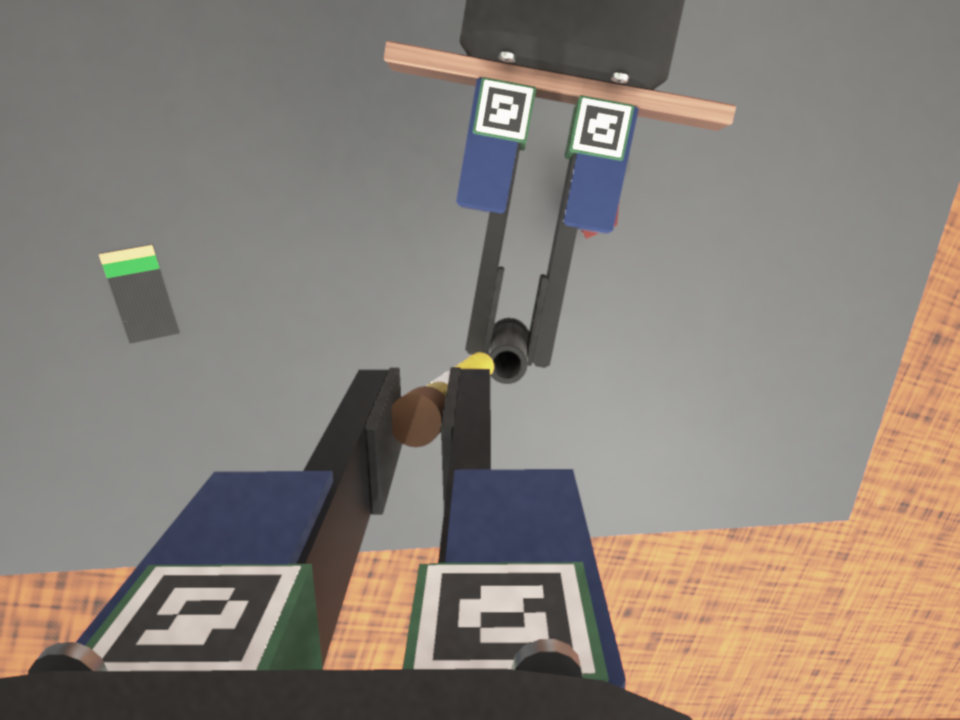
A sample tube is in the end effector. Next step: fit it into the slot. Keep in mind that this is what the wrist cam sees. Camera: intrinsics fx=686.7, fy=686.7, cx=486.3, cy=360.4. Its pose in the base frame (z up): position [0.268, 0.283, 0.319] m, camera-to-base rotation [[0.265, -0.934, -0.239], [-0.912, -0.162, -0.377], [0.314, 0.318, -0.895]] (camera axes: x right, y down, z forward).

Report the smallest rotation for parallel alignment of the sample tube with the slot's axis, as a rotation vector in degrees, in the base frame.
[7, -5, 2]
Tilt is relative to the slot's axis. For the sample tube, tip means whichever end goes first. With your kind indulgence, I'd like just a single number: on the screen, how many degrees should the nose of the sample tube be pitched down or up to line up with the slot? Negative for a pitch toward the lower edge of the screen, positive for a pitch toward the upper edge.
+7°
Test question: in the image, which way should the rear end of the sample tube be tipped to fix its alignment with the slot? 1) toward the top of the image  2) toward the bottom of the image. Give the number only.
2
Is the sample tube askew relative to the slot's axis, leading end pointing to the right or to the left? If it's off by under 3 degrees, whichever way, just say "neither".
right
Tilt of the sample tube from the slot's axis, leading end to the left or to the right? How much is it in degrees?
5 degrees right
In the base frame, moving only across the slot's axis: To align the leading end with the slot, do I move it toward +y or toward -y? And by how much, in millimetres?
7.5 mm -y
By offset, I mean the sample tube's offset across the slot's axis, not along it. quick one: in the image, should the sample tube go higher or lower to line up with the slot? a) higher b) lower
b
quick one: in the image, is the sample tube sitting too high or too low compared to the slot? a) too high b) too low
a
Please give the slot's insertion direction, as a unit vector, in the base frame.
[0.00, -0.37, -0.93]
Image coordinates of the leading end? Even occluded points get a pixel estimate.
(480, 365)
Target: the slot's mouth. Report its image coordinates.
(507, 364)
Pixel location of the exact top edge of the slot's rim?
(507, 350)
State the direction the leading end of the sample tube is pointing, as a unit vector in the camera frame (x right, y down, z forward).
[0.14, -0.12, 0.98]
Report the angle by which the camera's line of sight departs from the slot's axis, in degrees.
14
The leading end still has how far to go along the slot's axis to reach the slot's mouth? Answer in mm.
Can't tell exactly from nearly end-on: roughly 0 to 22 mm. A look from the side would settle it.
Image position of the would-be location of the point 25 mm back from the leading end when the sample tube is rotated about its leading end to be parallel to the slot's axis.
(474, 388)
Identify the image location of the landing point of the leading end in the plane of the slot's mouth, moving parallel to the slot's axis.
(481, 359)
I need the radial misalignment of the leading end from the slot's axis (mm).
8.1
